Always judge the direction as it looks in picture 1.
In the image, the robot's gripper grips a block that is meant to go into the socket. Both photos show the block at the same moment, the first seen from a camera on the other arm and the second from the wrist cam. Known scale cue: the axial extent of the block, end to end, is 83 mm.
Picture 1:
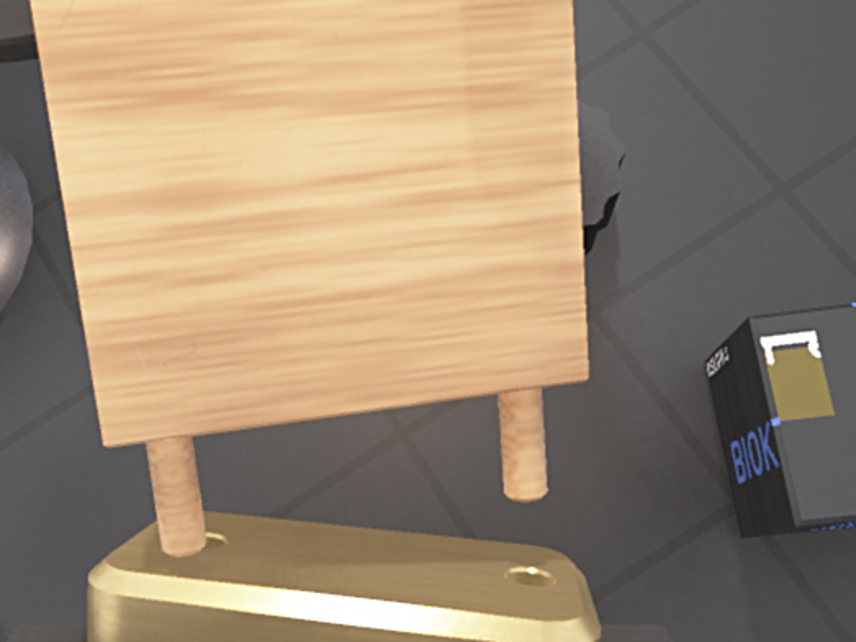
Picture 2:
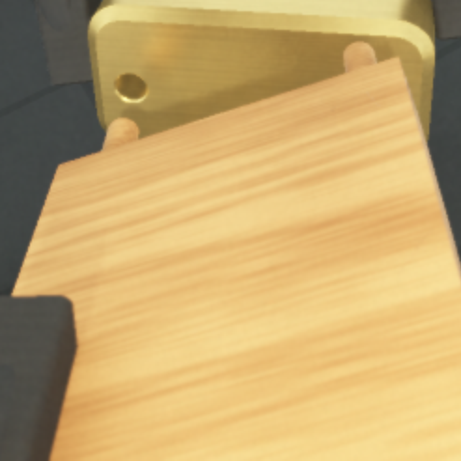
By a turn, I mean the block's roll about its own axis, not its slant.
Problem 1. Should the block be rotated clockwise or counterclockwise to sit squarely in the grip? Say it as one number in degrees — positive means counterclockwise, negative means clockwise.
-19
